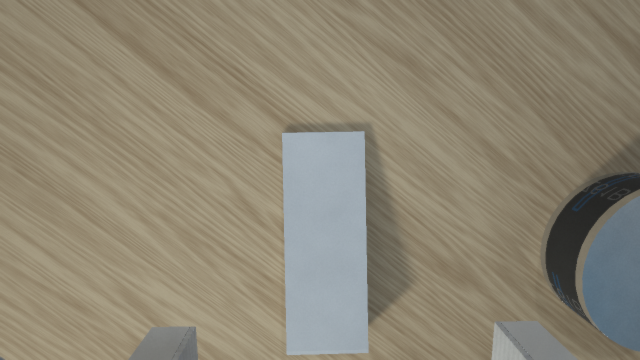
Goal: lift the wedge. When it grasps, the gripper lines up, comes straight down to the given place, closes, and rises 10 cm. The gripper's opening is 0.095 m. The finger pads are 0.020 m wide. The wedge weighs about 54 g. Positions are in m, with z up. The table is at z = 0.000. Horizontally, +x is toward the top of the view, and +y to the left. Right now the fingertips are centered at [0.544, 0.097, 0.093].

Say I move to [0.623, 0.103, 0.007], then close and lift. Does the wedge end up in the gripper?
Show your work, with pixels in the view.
Open fingertips: [227, 106] and [417, 105]
Their height above the table: 0.007 m
Way in: clear.
Between the pads: nothing. They close 0.029 m to the side of it.
Answer: No
